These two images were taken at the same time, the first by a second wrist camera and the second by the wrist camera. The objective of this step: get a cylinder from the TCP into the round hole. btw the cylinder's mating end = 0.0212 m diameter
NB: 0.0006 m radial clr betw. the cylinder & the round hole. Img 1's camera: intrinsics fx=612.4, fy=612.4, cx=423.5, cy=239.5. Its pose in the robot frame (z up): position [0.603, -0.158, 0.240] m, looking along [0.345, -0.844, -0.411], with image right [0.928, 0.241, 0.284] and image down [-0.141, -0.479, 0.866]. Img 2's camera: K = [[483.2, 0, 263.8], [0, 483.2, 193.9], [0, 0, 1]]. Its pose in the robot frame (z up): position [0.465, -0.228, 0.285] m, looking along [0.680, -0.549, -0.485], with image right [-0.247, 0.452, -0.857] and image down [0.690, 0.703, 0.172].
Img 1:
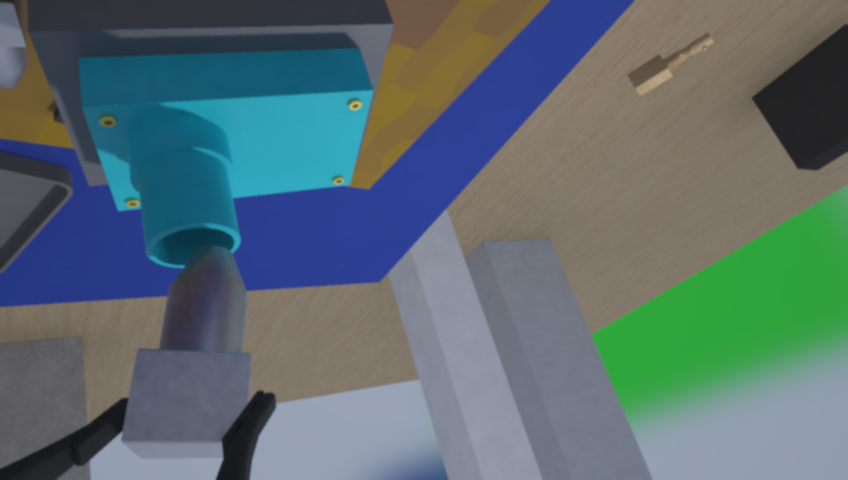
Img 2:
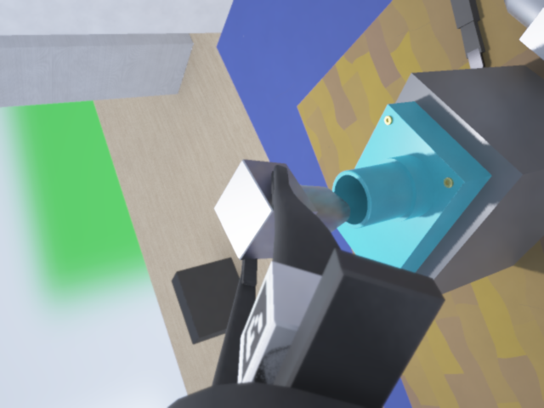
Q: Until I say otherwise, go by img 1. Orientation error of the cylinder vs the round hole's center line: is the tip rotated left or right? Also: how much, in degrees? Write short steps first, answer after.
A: Tip at [214, 252]
50 mm back along its center line: [190, 431]
If it were straight, that would be at [242, 424]
The difference has a component of 52.9 px left
At about 4.22 px/mm, that's 52.9 / 4.22 = 12.5 mm
Its rear end leans asin(12.5 / 50) = 14° that way, so its tip points right
Answer: Right, 14 deg
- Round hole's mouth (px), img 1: [194, 247]
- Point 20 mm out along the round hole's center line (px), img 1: [204, 310]
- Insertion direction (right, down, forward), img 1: [-0.28, -0.87, 0.41]
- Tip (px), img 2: [341, 211]
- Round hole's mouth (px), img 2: [350, 199]
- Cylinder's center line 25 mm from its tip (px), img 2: [299, 210]
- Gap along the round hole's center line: 3.5 mm
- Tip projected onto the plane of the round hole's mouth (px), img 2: [348, 210]
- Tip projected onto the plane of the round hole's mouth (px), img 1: [212, 242]
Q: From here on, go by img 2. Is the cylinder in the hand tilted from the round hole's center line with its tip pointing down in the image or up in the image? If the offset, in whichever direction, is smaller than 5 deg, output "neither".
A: Down
